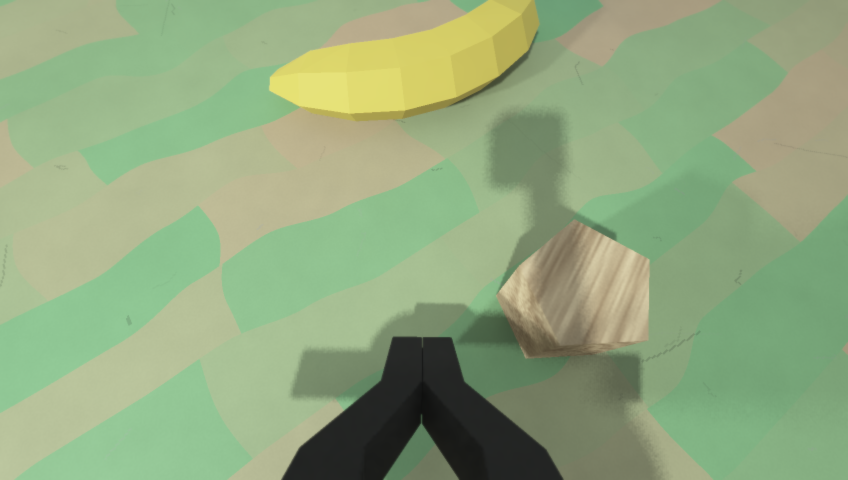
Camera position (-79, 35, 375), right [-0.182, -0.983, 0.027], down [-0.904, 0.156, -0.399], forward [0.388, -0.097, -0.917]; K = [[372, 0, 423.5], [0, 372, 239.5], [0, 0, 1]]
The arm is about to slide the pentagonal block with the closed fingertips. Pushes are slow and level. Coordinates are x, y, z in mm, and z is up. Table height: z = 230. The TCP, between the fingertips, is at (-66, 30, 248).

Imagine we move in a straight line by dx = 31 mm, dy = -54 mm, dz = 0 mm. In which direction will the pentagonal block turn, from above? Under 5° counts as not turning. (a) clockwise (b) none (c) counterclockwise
a
